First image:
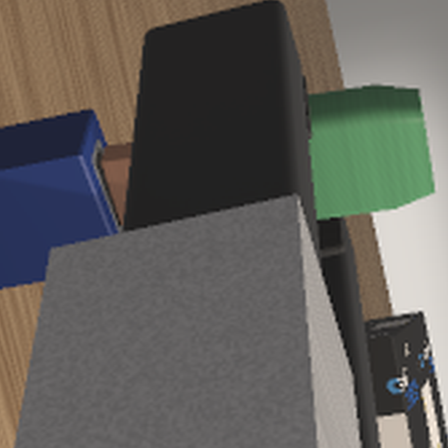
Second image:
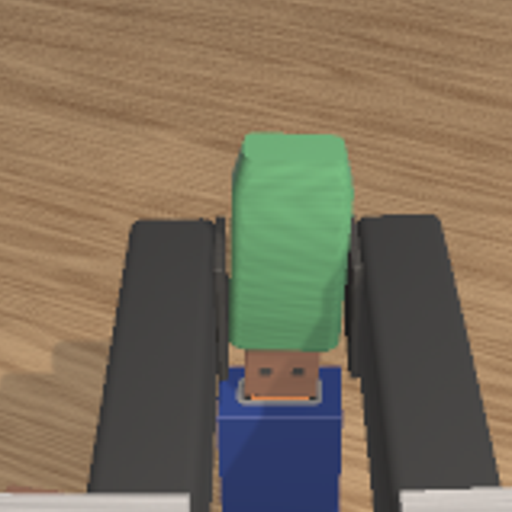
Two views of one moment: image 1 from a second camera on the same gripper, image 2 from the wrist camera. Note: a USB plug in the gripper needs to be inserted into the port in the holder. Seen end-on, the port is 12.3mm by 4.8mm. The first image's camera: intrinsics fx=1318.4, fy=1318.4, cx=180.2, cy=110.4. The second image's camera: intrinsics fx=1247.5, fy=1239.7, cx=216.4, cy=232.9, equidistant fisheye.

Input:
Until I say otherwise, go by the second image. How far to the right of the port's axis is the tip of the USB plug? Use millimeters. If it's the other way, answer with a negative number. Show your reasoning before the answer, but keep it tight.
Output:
Tip at (279, 388), port at (279, 390)
Gap along the axis ≈ 0.5 mm
Pushed straight in, it lands at (279, 390)
Its miss has a component of 0.0 px right
Scale that way ≈ 6.01 px/mm
Offset = 0.0 / 6.01 = 0.0 mm
Answer: 0.0
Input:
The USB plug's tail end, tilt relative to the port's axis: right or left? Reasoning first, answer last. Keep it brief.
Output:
Tip at (279, 388)
30 mm back along its center line: (289, 242)
If it were straight, that would be at (277, 242)
The difference has a component of 11.3 px right
At about 6.59 px/mm, that's 11.3 / 6.59 = 1.7 mm
Its tail end leans asin(1.7 / 30) = 3° that way, so its tip points left
Answer: right
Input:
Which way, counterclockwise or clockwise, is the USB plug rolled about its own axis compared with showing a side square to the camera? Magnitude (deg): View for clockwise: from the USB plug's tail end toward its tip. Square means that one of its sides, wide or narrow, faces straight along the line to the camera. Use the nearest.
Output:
3 deg counterclockwise
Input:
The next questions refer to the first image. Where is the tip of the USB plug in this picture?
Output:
(112, 186)
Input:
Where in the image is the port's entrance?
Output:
(109, 187)
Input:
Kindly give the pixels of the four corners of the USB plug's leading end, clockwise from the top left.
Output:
(104, 145), (124, 209), (120, 226), (99, 162)
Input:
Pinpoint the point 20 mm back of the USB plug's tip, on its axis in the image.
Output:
(242, 167)
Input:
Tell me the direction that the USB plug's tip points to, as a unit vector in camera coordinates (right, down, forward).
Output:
[-0.97, 0.15, 0.20]
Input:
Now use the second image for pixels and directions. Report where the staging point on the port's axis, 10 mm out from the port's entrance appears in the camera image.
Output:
(279, 345)
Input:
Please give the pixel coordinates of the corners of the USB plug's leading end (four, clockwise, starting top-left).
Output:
(244, 378), (315, 380), (316, 398), (243, 396)
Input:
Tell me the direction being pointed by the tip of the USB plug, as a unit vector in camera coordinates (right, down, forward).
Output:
[-0.02, 0.82, 0.57]
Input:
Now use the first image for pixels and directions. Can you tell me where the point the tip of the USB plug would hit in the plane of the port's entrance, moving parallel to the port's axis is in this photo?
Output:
(109, 186)
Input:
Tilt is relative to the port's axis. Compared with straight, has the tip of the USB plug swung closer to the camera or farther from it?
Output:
closer
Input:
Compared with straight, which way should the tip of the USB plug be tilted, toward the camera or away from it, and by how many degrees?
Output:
Away from the camera, 2°
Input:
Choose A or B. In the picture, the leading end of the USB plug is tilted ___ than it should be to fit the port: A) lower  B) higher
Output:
B
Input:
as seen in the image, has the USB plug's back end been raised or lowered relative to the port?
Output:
it's been lowered.
